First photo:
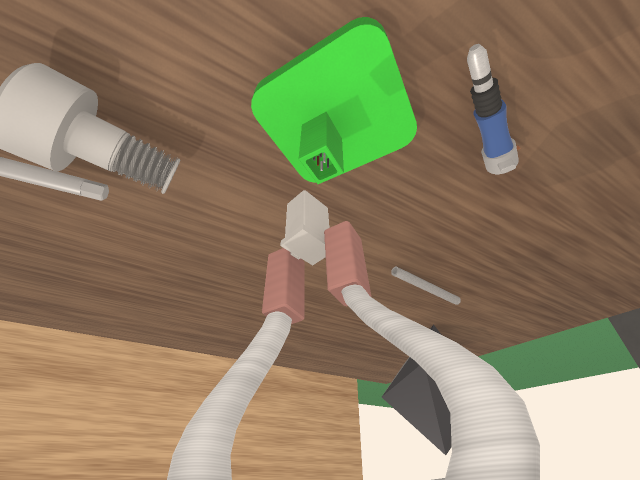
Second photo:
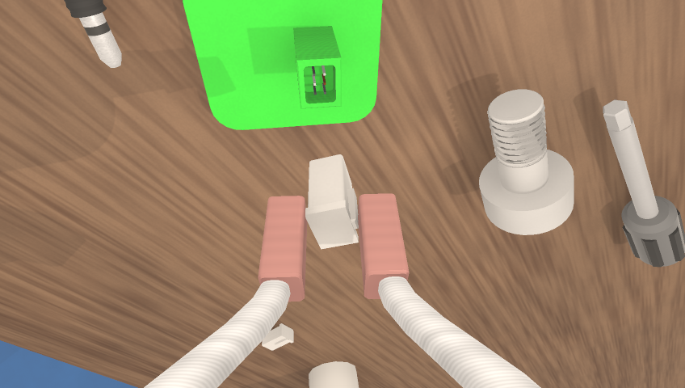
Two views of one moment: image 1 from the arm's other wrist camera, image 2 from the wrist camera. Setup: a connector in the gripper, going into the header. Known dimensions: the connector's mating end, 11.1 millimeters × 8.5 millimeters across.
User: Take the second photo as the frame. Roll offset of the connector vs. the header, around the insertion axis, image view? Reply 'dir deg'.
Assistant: ccw 14.2
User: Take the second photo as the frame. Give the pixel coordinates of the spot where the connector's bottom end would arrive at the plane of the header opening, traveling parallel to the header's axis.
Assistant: (320, 111)
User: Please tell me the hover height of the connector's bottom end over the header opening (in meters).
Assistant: 0.030
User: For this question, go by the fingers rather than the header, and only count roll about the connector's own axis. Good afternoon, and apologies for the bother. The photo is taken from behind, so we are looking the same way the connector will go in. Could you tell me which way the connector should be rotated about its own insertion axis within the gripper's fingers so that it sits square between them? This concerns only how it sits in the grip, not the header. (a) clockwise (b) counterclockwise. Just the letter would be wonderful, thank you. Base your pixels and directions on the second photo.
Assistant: a
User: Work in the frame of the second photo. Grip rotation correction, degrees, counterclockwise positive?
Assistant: -14.2°
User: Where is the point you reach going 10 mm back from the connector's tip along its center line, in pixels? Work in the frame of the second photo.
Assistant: (331, 201)
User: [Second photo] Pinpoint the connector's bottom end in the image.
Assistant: (331, 172)
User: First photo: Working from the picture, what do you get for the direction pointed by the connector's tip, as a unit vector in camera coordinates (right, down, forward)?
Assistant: [-0.03, -0.72, 0.69]
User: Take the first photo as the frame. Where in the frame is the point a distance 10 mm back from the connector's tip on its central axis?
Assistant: (307, 227)
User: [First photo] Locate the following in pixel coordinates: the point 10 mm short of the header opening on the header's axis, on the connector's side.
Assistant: (321, 183)
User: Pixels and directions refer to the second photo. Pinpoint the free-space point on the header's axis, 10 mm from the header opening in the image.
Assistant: (323, 101)
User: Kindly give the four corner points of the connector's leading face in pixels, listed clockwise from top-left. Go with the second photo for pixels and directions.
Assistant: (308, 160), (342, 152), (352, 184), (321, 191)
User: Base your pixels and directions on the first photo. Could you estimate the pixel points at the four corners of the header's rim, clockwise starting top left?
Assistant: (304, 161), (324, 151), (338, 172), (319, 180)
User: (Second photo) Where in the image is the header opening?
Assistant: (320, 85)
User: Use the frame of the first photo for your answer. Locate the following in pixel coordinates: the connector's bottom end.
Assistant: (307, 206)
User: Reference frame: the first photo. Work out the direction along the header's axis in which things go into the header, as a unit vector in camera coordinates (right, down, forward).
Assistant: [0.01, -0.78, 0.62]
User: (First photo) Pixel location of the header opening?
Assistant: (321, 166)
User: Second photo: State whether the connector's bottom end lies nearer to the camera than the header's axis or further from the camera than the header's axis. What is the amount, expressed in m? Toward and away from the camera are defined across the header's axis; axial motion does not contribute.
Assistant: 0.009 m further
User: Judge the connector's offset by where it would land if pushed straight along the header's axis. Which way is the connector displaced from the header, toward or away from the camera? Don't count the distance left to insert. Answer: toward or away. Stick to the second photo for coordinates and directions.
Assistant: away
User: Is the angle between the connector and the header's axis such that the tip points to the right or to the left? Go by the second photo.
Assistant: Right
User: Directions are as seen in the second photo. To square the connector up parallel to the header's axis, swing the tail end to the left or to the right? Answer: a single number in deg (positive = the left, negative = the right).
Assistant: -5.4
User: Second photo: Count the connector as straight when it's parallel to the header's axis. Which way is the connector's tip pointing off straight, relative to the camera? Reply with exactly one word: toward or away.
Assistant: toward
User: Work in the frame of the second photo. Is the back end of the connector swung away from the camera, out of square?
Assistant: Yes
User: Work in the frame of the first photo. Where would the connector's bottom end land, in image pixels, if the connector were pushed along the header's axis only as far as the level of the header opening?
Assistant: (310, 150)
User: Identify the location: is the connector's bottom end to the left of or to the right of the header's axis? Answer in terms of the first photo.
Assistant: Left
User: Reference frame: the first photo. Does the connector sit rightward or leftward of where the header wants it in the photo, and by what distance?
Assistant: Leftward, 5 mm
